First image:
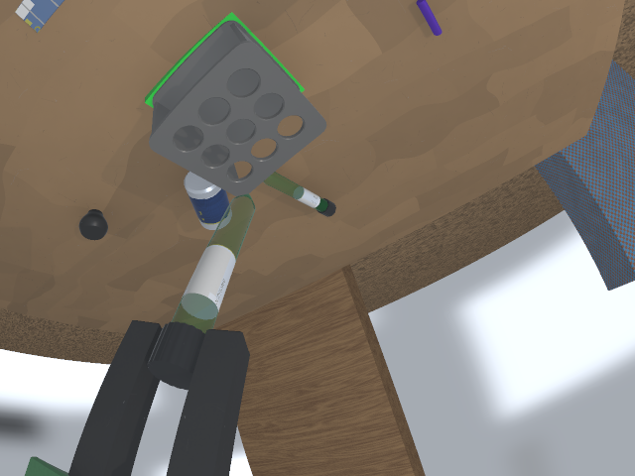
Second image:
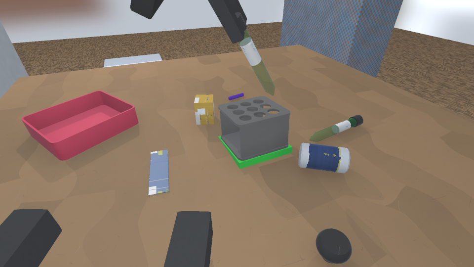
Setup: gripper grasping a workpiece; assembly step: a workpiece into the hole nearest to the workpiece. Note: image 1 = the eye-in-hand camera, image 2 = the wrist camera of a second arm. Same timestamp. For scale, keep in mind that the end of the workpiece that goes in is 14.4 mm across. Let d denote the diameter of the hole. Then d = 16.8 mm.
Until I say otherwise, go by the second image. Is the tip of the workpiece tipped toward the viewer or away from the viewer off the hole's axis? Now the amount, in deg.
Away, 24°

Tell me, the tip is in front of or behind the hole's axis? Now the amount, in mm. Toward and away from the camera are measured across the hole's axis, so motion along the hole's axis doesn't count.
0 mm

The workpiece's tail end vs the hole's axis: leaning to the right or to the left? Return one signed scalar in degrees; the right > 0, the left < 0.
-22

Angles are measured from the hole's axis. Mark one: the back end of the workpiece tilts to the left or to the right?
left

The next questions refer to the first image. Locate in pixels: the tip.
(247, 196)

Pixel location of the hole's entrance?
(240, 172)

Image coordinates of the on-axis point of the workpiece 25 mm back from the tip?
(237, 219)

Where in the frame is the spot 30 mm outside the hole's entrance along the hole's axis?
(251, 205)

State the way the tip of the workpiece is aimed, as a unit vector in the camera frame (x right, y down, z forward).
[0.02, -0.59, 0.81]

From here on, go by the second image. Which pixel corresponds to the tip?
(273, 94)

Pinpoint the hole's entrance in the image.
(273, 111)

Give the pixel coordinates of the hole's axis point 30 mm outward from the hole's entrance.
(274, 90)

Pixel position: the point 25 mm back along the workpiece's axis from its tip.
(265, 81)

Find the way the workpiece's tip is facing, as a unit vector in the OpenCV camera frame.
[0.46, 0.58, 0.67]

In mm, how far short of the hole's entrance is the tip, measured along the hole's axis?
24 mm

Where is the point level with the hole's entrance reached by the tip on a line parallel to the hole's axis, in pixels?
(272, 111)

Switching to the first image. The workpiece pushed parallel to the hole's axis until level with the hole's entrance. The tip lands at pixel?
(239, 170)

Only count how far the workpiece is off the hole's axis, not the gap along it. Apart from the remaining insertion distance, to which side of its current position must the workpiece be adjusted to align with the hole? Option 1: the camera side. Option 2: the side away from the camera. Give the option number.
2

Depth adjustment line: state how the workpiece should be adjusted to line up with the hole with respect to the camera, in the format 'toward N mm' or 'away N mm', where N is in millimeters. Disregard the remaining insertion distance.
away 1 mm
